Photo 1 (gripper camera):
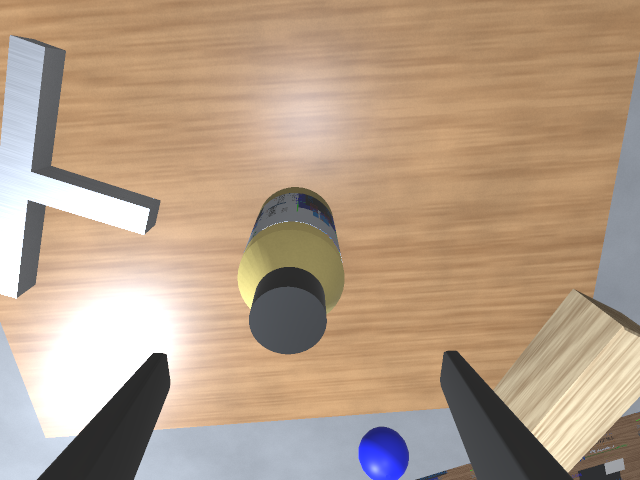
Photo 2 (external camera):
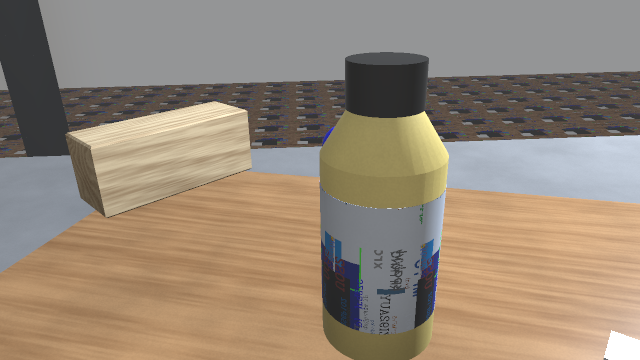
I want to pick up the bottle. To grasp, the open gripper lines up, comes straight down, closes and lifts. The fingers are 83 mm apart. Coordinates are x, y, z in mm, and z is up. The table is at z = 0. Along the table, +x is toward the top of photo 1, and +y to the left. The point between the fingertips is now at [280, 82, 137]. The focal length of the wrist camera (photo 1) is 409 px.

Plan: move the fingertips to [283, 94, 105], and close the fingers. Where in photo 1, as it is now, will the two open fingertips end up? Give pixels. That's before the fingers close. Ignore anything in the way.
[161, 308] and [384, 307]

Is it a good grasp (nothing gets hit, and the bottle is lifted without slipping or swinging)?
Yes
